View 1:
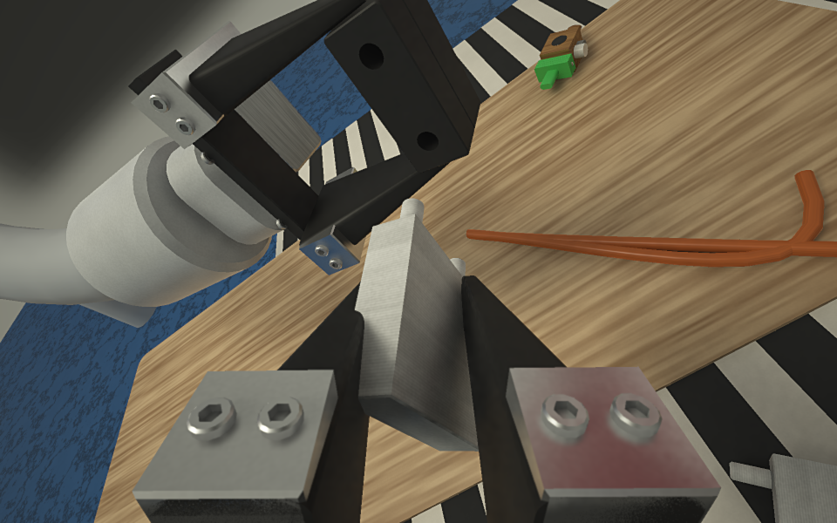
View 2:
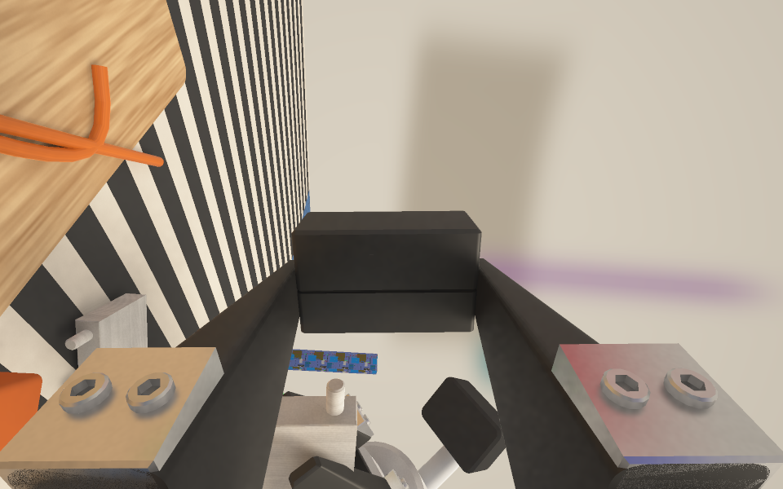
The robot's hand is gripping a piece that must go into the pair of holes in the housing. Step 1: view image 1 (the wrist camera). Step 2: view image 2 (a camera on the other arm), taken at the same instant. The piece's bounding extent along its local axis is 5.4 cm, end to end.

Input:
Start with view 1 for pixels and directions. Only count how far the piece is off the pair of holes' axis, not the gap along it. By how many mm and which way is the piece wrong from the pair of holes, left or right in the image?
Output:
22.0 mm right
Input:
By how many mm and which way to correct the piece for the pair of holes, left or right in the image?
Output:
22.0 mm left
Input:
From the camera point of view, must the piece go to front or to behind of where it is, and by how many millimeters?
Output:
To front, 21.8 mm
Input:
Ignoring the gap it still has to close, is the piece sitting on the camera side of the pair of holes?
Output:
No
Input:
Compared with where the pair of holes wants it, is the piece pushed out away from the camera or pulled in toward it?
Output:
Pushed out
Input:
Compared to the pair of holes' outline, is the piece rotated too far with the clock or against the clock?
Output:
with
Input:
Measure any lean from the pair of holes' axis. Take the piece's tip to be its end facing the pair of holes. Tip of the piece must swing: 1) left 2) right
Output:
2
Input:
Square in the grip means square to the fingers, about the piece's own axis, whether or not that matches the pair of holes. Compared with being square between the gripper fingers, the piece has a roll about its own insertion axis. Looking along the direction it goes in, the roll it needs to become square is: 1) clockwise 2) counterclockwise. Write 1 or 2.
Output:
1
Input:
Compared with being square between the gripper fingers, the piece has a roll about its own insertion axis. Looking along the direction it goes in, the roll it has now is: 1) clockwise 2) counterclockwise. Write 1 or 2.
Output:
2
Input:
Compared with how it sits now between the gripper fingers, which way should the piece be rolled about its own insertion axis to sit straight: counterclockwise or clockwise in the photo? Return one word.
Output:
clockwise
